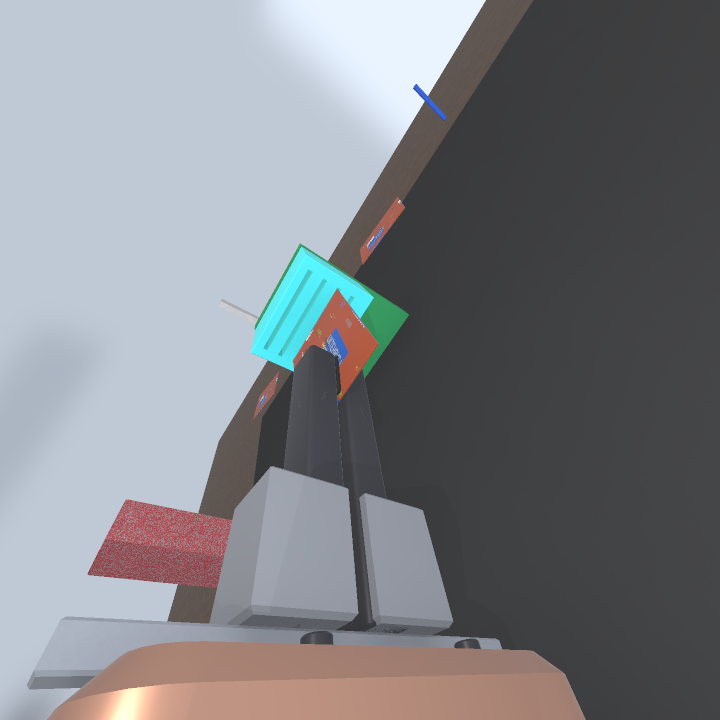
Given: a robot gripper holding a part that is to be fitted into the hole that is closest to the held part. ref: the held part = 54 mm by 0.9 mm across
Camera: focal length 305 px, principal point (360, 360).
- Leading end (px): (314, 326)
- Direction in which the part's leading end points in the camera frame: [-0.23, -0.43, 0.87]
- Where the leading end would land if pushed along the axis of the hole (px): (314, 326)
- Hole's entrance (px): (315, 326)
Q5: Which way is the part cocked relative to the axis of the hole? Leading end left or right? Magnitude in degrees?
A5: Left, 0.3°
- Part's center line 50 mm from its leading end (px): (325, 360)
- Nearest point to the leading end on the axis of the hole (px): (315, 327)
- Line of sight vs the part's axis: 20.1°
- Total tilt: 0.4°
